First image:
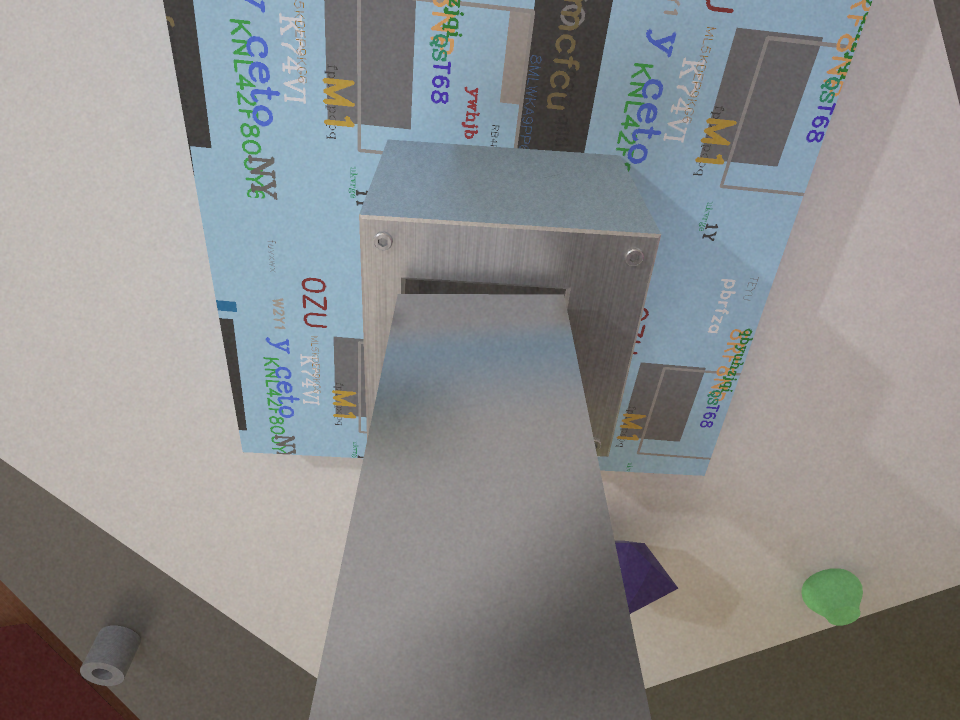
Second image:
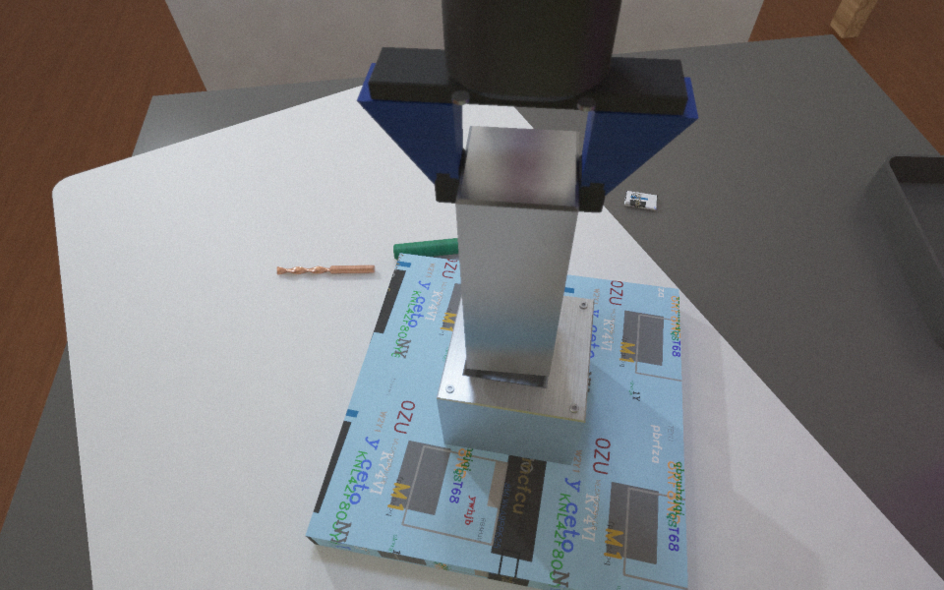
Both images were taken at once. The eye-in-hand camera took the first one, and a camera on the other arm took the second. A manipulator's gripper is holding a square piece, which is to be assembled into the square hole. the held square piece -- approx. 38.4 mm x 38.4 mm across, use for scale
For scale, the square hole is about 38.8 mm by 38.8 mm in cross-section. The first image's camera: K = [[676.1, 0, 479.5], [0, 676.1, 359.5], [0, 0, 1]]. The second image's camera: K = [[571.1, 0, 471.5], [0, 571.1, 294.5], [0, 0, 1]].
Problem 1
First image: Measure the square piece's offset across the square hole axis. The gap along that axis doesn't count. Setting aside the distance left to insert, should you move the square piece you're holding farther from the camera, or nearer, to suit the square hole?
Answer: Farther

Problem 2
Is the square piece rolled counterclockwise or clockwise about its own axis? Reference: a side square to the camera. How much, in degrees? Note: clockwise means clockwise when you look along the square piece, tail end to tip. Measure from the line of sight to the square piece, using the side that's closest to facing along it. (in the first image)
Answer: 0°

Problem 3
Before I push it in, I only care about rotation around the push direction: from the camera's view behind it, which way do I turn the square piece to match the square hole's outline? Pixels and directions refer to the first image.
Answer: Clockwise

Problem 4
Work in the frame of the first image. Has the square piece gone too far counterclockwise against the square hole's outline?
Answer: Yes

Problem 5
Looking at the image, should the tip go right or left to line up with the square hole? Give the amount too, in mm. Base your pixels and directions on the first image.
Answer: 0 mm

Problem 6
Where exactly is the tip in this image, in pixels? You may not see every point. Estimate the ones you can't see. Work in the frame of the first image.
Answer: (480, 359)

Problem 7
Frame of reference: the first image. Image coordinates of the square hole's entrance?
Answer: (480, 352)

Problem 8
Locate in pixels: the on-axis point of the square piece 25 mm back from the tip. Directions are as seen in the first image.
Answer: (480, 424)

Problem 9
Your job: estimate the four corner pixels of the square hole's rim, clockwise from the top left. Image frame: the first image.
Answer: (404, 280), (566, 290), (546, 415), (404, 407)

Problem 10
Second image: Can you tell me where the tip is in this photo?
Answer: (510, 338)

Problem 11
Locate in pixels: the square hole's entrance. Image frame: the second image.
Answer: (510, 345)

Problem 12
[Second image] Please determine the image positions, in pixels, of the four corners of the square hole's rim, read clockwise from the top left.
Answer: (478, 308), (553, 318), (545, 386), (464, 374)

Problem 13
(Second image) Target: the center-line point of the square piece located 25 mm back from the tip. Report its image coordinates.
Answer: (512, 309)

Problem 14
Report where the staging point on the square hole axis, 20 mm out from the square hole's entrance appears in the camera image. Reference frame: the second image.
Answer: (511, 323)

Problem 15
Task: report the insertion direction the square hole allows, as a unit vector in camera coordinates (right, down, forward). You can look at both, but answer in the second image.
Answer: [0.03, 0.58, 0.81]

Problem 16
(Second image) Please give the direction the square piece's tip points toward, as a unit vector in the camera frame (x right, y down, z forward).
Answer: [0.03, 0.58, 0.81]

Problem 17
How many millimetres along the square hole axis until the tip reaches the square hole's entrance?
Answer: 5 mm

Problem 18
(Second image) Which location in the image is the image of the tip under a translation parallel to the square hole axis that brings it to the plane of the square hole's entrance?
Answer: (510, 343)

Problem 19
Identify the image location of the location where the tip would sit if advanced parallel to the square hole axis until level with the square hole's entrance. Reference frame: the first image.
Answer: (480, 349)

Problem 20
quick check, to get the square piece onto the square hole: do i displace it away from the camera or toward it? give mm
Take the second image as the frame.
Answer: toward the camera, 1 mm

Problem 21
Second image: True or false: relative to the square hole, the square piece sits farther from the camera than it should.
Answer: True
